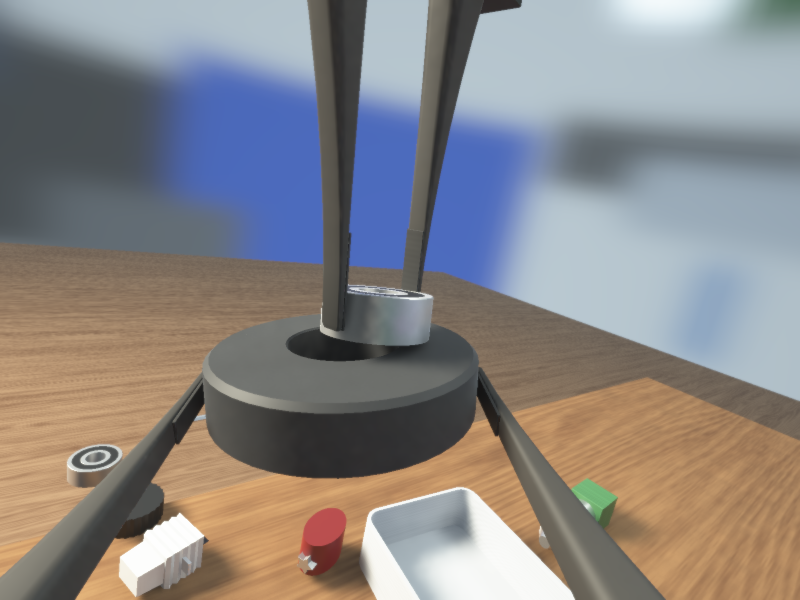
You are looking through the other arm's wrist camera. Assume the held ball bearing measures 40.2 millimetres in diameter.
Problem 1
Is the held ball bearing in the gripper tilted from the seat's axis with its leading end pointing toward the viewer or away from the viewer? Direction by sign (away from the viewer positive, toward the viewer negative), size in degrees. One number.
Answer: -6.7
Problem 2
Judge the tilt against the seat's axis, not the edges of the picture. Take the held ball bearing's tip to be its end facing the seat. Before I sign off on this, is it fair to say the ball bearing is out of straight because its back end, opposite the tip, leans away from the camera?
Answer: Yes
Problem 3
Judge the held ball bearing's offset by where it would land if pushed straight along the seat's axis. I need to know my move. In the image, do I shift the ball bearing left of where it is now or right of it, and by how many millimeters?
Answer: Left of it, 11 mm
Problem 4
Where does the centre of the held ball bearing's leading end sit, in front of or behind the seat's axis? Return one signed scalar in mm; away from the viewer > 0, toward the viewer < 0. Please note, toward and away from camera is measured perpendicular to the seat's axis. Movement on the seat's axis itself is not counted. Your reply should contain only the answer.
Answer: -1
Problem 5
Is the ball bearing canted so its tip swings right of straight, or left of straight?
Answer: Left
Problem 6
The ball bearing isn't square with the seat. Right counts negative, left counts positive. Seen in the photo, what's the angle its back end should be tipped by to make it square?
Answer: 5.2°
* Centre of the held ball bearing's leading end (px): (374, 333)
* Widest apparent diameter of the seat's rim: 112 px
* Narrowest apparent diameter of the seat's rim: 35 px
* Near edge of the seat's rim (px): (342, 360)
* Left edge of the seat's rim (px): (288, 340)
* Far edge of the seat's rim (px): (346, 325)
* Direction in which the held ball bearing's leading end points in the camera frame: [-0.10, 0.99, 0.08]
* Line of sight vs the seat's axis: 71.6 degrees
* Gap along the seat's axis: 3 mm
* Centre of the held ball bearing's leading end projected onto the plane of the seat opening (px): (374, 341)
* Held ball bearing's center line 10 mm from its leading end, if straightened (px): (375, 306)
